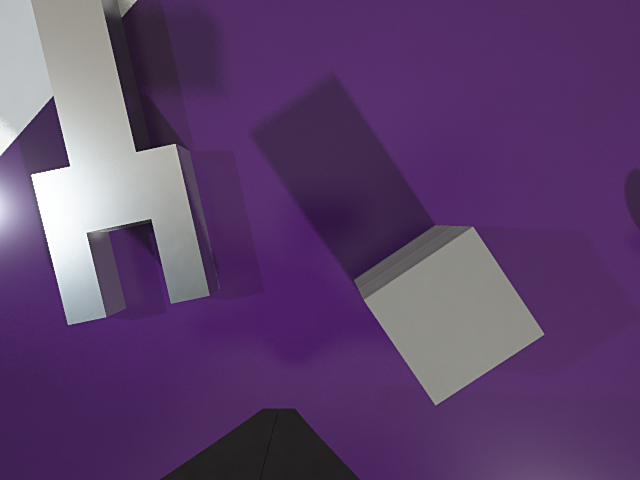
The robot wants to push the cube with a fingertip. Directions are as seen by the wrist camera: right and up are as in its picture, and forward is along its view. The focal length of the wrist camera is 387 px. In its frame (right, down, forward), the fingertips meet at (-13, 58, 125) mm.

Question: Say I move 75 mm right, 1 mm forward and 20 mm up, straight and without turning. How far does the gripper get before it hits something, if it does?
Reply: About 37 mm

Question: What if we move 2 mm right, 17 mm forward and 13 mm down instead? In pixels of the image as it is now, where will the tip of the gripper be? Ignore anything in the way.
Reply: (290, 435)

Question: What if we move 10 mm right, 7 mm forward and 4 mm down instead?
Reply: (310, 424)

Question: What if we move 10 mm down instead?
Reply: (279, 451)

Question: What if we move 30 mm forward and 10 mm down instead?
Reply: (287, 411)

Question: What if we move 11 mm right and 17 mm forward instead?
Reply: (315, 399)
